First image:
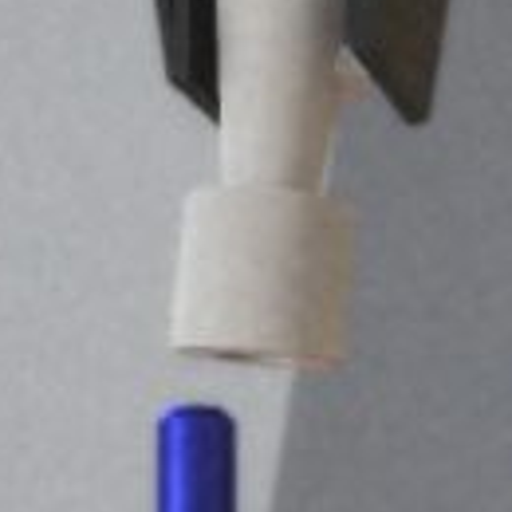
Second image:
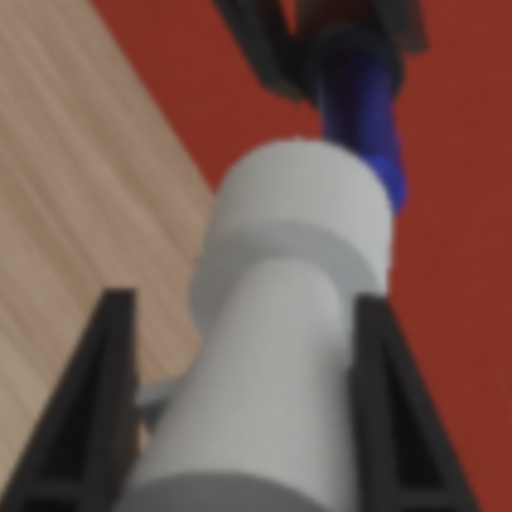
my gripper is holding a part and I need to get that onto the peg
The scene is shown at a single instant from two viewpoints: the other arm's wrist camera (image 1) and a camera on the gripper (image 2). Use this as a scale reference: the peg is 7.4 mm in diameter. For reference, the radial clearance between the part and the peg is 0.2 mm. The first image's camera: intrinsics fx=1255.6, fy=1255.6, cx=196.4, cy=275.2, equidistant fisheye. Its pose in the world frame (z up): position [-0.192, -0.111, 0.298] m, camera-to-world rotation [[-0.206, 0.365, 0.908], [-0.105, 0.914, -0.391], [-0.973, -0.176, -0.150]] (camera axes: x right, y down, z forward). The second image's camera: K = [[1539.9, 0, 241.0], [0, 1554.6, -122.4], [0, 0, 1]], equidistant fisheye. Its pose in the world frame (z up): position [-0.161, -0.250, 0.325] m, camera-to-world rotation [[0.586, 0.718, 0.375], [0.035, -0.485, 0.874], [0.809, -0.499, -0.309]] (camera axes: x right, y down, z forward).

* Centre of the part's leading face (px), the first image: (255, 359)
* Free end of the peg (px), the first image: (196, 407)
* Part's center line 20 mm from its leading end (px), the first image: (275, 145)
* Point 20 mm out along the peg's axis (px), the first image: (196, 197)
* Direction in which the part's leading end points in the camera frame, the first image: [-0.10, 0.98, -0.16]
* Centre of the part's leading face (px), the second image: (302, 219)
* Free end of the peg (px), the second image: (367, 198)
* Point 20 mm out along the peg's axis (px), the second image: (381, 321)
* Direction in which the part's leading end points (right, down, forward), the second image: [0.13, -0.28, 0.95]
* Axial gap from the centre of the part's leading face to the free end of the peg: 4 mm
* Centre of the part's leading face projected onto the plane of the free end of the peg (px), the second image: (301, 196)
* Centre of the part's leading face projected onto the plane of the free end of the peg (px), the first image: (255, 404)
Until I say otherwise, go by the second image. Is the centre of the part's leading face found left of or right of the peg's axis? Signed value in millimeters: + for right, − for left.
-6
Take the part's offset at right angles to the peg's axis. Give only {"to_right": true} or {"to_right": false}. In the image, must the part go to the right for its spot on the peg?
{"to_right": true}
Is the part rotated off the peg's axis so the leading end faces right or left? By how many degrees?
7° right
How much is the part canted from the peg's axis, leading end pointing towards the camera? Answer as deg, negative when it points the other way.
-1
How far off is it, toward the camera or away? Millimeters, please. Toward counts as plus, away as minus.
+1 mm
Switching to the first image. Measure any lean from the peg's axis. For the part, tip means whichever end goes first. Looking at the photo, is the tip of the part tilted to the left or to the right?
To the left.
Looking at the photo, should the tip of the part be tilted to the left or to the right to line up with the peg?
To the right.
